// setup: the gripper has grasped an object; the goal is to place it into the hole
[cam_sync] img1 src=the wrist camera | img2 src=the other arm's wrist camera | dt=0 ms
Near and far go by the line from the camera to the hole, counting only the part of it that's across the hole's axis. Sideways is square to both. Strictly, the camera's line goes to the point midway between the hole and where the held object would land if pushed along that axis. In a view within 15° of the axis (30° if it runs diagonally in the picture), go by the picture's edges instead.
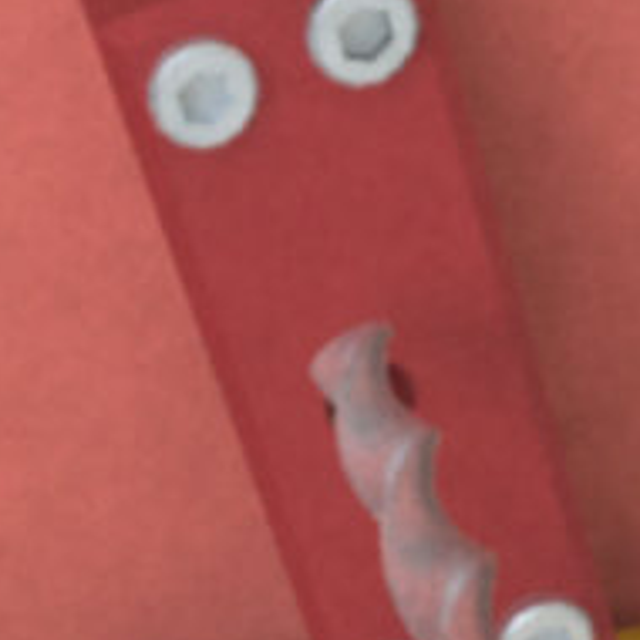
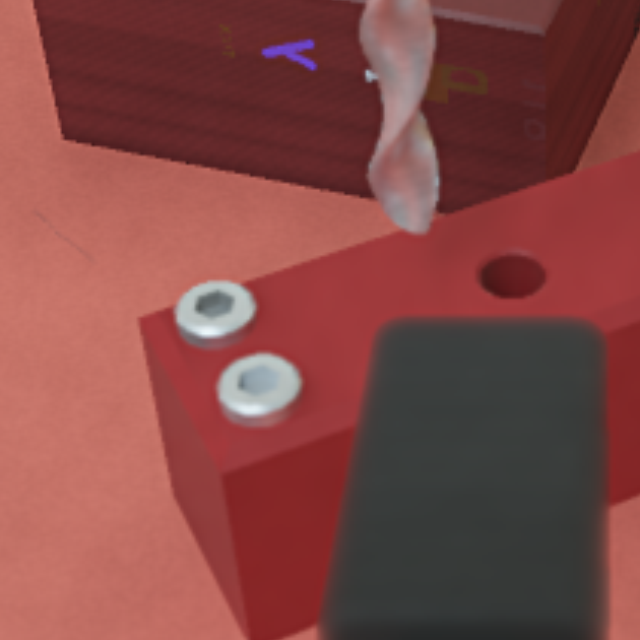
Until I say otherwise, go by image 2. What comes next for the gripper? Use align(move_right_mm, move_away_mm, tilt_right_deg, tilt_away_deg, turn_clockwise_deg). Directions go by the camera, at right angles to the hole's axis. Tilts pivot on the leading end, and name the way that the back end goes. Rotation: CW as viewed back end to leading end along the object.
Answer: align(8.8, 4.8, -1, 1, 0)
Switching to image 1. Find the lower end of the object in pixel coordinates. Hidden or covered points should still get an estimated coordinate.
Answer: (351, 350)
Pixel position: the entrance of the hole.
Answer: (372, 403)
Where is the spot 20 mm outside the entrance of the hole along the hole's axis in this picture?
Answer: (442, 546)
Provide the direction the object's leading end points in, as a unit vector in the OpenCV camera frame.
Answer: [0.00, -0.54, 0.84]
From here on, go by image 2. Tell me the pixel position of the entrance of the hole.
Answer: (512, 273)
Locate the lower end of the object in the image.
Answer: (404, 214)
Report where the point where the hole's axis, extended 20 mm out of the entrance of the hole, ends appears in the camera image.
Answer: (507, 89)
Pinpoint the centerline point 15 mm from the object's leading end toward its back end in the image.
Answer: (398, 67)
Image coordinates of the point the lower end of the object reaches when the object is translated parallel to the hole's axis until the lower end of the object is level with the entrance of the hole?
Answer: (412, 316)
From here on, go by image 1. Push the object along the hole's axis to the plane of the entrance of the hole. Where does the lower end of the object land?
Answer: (315, 278)
